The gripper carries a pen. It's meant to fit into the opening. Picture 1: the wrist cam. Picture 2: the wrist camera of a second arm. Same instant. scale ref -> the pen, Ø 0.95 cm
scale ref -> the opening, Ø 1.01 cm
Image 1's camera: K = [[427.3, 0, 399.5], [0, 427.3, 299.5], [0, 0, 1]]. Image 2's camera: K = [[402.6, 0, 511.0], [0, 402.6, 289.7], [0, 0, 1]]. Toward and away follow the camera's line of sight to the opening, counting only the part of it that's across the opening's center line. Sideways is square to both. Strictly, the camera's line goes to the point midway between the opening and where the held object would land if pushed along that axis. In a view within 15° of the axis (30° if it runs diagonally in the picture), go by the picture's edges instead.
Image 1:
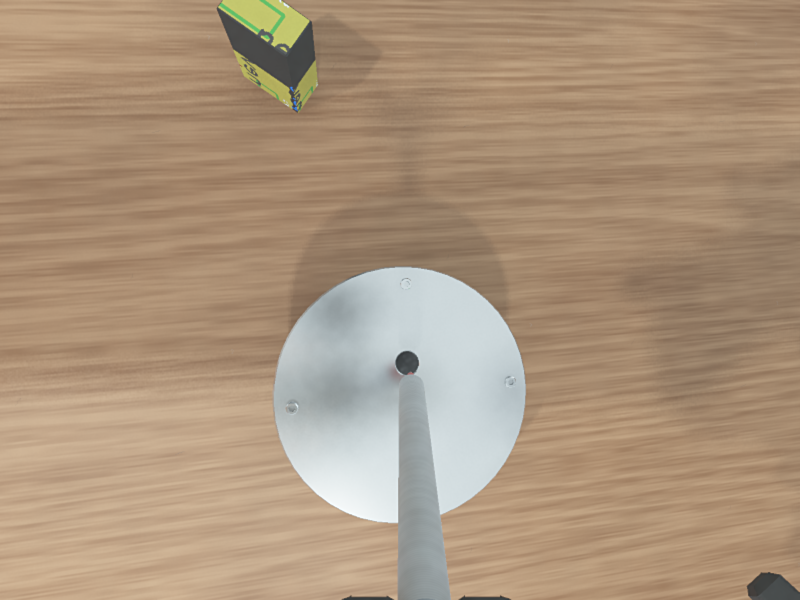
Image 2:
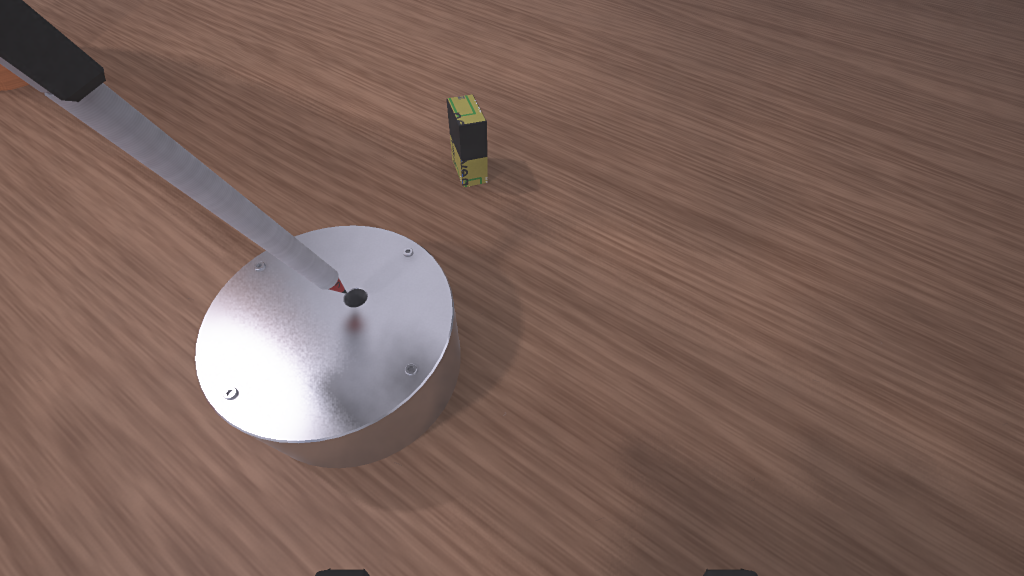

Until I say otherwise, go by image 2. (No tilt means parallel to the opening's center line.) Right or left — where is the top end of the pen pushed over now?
It is pushed over to the left.
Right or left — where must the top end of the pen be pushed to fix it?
It must be pushed to the right.
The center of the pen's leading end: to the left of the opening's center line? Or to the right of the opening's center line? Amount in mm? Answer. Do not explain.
left, 2.7 mm
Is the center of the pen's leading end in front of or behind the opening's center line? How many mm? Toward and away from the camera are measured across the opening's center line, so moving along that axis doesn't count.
in front, 1.0 mm
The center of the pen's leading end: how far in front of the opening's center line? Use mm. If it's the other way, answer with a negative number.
+1.0
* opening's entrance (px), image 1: (407, 363)
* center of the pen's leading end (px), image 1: (410, 372)
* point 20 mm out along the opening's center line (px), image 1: (415, 370)
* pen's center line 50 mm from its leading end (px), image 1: (414, 442)
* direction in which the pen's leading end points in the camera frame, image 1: [0.00, -0.24, 0.97]
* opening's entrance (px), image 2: (355, 297)
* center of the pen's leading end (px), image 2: (345, 292)
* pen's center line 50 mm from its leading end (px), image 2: (257, 225)
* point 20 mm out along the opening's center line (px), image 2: (342, 271)
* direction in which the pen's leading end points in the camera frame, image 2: [0.22, 0.44, 0.87]
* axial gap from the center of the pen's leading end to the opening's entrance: 7.4 mm
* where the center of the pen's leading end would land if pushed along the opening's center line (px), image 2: (350, 301)
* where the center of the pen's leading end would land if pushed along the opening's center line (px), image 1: (407, 370)
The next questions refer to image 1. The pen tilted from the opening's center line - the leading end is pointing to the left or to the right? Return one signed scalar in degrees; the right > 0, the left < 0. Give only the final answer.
+8
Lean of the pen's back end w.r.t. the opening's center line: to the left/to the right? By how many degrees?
left, 8 degrees
